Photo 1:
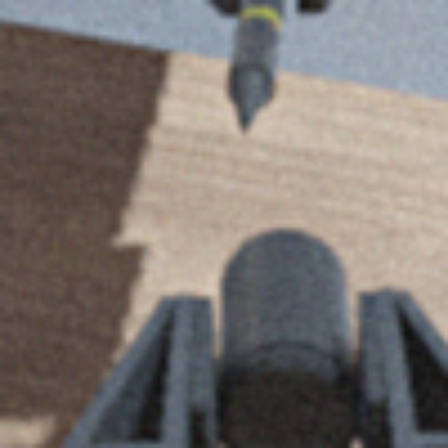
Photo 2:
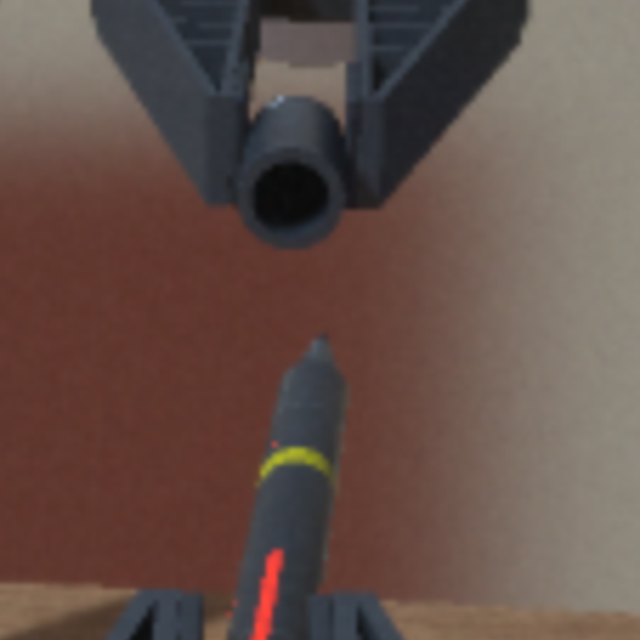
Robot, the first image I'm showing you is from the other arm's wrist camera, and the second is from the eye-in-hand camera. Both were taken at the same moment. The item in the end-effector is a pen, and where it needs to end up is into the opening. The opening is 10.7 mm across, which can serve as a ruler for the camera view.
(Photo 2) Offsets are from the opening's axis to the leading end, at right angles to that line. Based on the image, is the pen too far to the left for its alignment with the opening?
No
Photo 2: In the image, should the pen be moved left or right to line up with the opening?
Left
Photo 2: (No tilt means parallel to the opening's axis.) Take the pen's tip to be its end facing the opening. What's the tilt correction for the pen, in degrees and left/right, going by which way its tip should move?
3° left
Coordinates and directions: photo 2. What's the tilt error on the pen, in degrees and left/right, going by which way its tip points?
3° right
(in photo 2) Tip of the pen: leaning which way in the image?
Right
